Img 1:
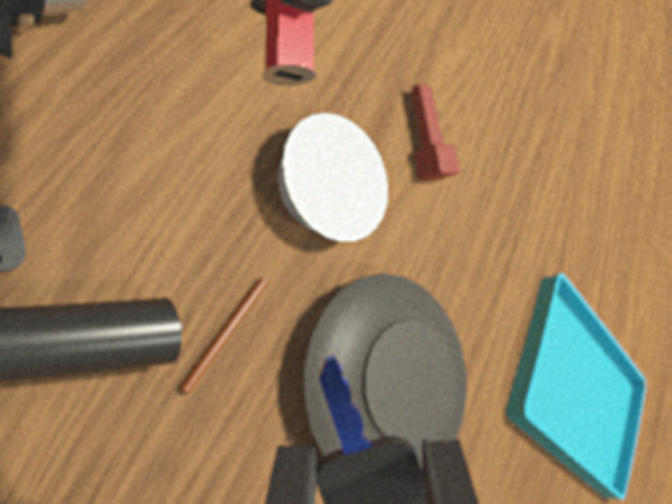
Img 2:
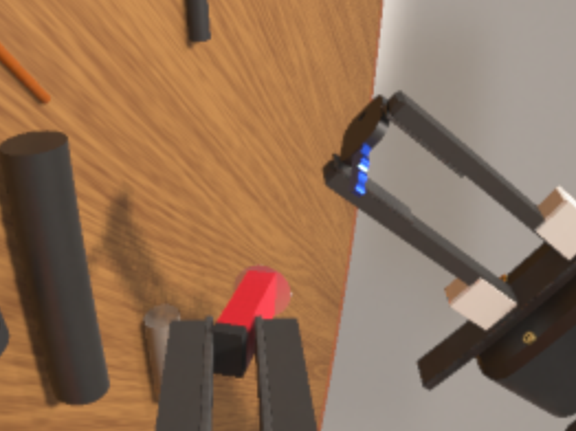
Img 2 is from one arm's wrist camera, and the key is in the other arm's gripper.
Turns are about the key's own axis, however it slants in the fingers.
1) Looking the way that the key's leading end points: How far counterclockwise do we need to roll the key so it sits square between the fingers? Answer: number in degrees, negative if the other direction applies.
5
